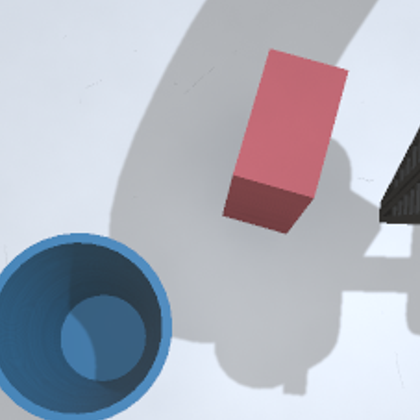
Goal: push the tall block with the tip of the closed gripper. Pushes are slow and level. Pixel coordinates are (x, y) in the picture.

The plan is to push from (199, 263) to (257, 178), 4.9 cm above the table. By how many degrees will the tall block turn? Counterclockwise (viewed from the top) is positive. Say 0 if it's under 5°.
0
